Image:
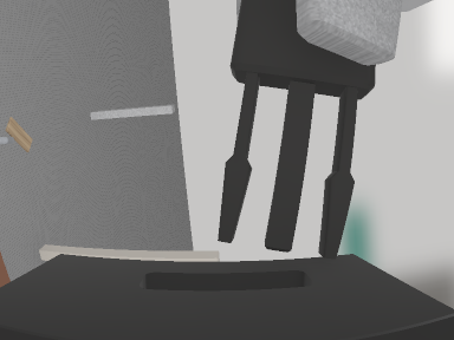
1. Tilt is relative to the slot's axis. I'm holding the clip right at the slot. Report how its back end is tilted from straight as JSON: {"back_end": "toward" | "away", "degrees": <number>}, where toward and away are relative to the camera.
{"back_end": "away", "degrees": 5}
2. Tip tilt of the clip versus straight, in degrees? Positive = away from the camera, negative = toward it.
-5°
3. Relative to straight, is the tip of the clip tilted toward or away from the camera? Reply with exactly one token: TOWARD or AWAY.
TOWARD
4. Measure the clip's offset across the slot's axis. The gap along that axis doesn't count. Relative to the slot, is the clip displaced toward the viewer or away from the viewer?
Away from the viewer
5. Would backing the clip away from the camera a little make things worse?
Yes
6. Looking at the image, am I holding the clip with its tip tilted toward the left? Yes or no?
Yes
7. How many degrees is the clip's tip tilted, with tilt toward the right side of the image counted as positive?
-10°
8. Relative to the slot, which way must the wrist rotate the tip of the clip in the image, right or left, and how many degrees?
Right, 10 degrees
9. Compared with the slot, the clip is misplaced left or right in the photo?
Right
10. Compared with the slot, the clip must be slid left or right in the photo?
Left
